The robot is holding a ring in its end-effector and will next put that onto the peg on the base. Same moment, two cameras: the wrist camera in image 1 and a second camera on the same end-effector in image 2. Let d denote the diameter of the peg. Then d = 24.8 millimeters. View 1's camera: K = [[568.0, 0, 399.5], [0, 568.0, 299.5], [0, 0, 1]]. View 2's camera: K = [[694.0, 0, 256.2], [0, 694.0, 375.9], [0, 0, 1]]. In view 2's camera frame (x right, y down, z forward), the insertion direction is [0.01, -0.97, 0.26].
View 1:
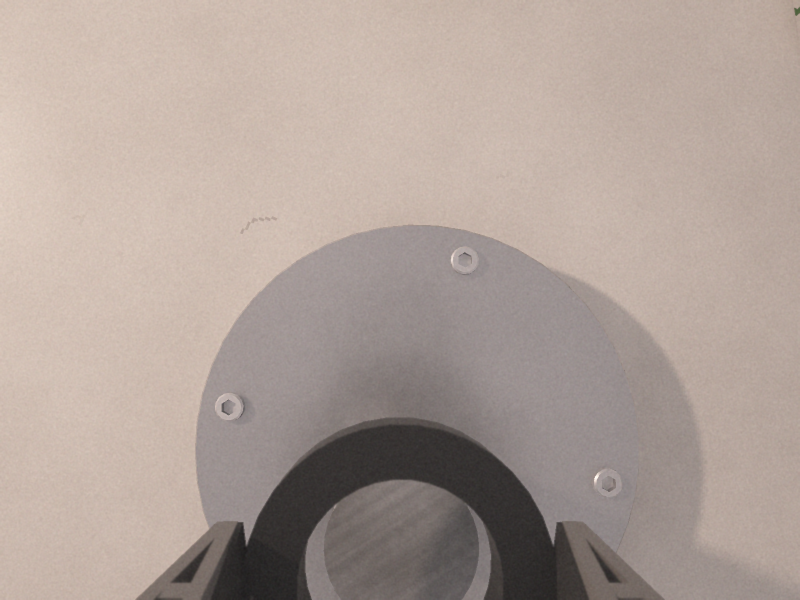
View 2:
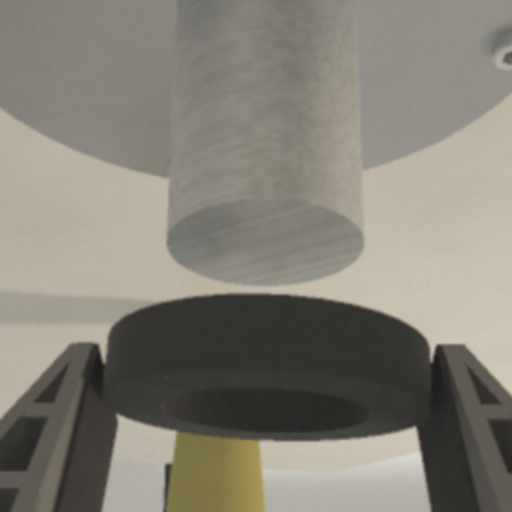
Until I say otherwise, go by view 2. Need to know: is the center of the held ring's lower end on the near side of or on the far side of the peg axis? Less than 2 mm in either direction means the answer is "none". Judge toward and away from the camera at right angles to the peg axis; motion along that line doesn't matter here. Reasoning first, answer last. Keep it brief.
View 2: leading end at [268, 351], peg at [265, 248]
View 1: leading end at [398, 561], peg at [401, 548]
Let g be the gap along the axis, d the offset away from view 2's camera, and s the offset to the right in view 2
s ≈ 0.4 mm
In view 2 it looks 12.6 mm out along the axis: 0.9 g + 0.43 d = 12.6
In view 1 it looks 1.7 mm out along the axis: 0.32 g - 0.95 d - 0.01 s = 1.7
Solving: g = 12.8 mm, d = 2.5 mm
So: far side
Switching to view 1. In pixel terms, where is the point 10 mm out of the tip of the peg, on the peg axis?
[401, 572]
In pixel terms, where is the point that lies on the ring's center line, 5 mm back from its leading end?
[400, 576]
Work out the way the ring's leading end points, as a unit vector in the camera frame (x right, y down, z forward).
[-0.04, 0.08, 1.00]
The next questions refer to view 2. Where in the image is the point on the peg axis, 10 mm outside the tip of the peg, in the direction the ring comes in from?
[264, 323]
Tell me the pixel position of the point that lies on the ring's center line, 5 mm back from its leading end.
[266, 390]
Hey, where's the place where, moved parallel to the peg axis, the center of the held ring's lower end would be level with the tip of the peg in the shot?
[268, 257]
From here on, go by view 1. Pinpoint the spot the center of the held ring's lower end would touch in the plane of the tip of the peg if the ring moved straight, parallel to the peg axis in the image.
[398, 531]
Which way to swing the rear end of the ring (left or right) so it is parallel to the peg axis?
left
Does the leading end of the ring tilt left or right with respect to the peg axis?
left
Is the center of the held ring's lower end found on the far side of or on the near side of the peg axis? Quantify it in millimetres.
near side, 2.5 mm
